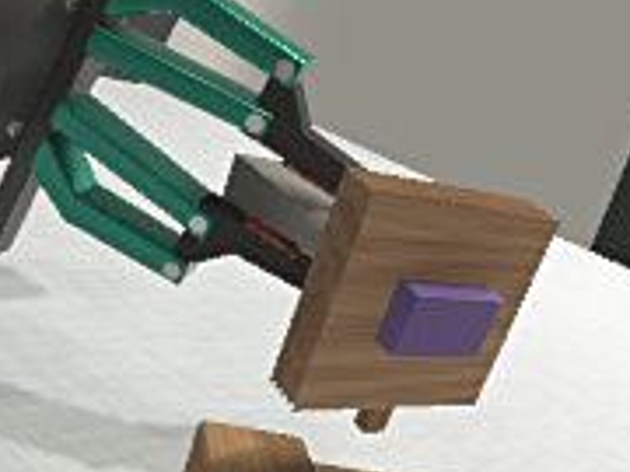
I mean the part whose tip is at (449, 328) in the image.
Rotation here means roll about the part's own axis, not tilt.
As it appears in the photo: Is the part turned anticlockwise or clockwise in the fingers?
anticlockwise

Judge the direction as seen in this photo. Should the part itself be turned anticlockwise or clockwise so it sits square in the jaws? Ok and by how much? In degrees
clockwise, 10°
